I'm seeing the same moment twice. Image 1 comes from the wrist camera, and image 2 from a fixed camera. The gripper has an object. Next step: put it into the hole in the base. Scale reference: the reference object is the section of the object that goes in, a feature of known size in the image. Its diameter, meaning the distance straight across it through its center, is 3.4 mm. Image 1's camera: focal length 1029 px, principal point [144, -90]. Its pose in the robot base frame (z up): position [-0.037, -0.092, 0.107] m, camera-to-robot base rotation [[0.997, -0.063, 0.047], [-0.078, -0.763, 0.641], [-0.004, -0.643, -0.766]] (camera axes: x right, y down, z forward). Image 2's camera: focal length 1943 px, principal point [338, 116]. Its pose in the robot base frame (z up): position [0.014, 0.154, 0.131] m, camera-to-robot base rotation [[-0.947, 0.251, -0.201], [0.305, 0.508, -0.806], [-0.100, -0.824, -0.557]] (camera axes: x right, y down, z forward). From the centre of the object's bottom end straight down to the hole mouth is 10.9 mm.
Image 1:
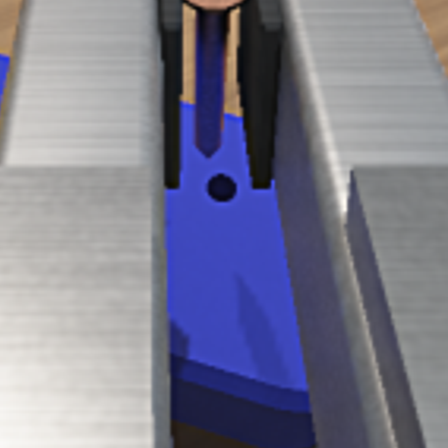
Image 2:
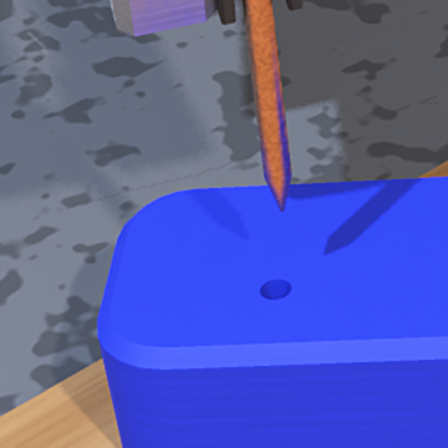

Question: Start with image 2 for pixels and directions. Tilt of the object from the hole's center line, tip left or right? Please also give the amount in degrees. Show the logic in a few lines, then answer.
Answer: Tip at [282, 211]
20 mm back along its center line: [265, 67]
If it were straight, that would be at [262, 74]
The difference has a component of 3.8 px right
At about 8.54 px/mm, that's 3.8 / 8.54 = 0.4 mm
Its upper end leans asin(0.4 / 20) = 1° that way, so its tip points left
=> 1° left

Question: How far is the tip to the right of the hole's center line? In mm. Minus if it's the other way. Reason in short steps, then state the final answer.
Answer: Tip at [282, 211], hole at [275, 289]
Gap along the axis ≈ 10.9 mm
Pushed straight in, it lands at [292, 280]
Its miss has a component of 17.9 px right
Scale that way ≈ 7.99 px/mm
Offset = 17.9 / 7.99 = 2.2 mm
=> 2.2

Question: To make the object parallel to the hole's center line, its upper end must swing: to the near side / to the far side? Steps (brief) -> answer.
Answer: Tip at [282, 211]
20 mm back along its center line: [265, 67]
If it were straight, that would be at [262, 74]
The difference has a component of 7.5 px to the far side
At about 4.56 px/mm, that's 7.5 / 4.56 = 1.6 mm
Its upper end leans asin(1.6 / 20) = 5° that way, so its tip points to the near side
=> near side

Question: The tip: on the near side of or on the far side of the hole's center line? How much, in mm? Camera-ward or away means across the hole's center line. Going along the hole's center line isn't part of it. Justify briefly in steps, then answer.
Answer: Image 2: tip at [282, 211], hole at [275, 289]
Image 1: tip at [207, 157], hole at [221, 188]
Let g be the gap along the axis, d the offset away from image 2's camera, and s the offset to the right in image 2
s ≈ 2.2 mm
In image 2 it looks 9.3 mm out along the axis: 0.78 g + 0.62 d = 9.3
In image 1 it looks 3.4 mm out along the axis: 0.43 g - 0.9 d - 0.04 s = 3.4
Solving: g = 10.9 mm, d = 1.3 mm
=> 1.3 mm to the far side
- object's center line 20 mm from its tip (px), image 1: [210, 86]
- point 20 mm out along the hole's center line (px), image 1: [230, 114]
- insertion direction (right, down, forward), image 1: [0.00, 0.64, 0.77]
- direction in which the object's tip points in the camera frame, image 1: [0.04, 0.58, 0.81]
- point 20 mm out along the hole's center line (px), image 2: [255, 159]
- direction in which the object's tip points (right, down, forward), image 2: [0.09, 0.87, 0.49]
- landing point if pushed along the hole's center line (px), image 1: [204, 195]
